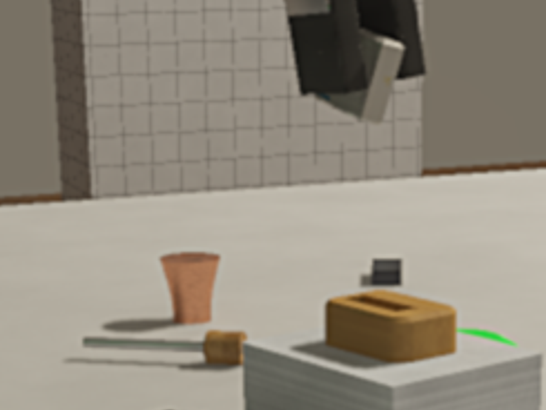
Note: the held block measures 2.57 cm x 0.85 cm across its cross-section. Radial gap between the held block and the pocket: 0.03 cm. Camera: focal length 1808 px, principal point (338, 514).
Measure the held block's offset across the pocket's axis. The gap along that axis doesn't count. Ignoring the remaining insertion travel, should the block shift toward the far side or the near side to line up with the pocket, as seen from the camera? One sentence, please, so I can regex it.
It should shift toward the near side.

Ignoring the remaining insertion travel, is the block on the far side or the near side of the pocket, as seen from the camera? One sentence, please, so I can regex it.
It is on the far side.

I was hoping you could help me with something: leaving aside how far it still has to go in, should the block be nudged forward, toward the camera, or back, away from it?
forward

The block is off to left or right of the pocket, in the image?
Left

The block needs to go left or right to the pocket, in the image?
Right

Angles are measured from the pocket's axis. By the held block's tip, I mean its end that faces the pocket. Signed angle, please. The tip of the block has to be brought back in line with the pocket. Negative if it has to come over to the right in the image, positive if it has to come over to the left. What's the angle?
-17°
